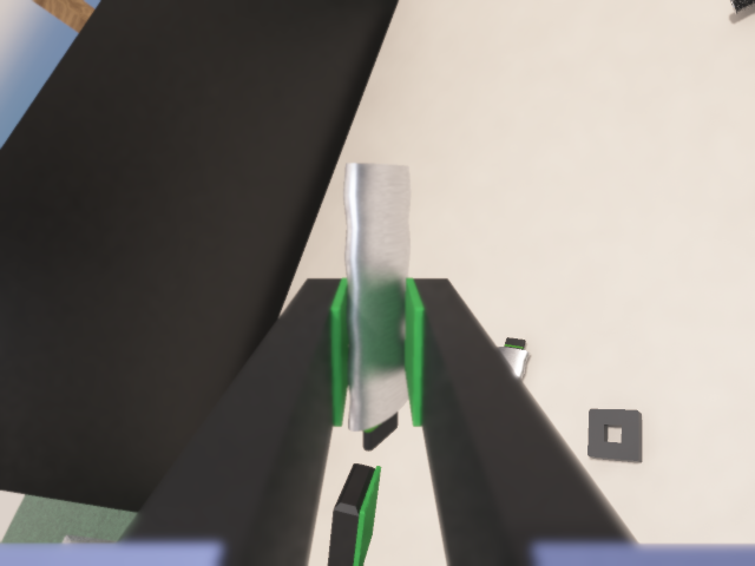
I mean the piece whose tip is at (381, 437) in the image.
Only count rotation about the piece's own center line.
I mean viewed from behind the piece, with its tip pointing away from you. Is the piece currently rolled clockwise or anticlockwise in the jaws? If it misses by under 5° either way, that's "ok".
Clockwise
